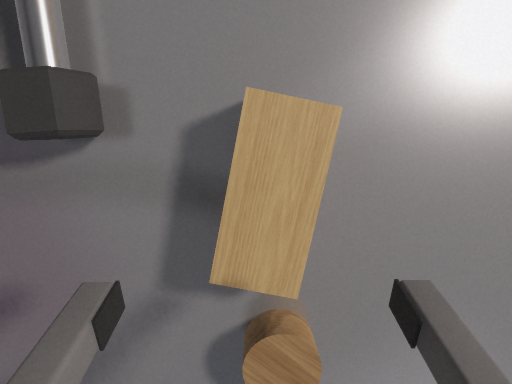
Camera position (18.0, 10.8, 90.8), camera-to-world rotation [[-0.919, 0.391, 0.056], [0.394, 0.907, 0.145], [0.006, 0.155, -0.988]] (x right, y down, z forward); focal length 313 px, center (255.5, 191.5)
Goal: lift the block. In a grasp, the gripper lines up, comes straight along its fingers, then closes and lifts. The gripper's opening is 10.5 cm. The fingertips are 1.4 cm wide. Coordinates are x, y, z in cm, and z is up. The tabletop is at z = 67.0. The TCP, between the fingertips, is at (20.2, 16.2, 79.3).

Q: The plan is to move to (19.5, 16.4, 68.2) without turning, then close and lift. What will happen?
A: It's held firmly, and lifts cleanly.

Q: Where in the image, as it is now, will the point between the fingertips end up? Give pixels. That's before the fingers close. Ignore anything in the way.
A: (265, 221)

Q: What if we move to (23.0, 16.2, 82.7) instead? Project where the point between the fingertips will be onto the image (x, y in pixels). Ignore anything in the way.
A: (169, 383)

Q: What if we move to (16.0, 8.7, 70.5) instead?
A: (269, 100)

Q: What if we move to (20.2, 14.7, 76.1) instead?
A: (244, 234)
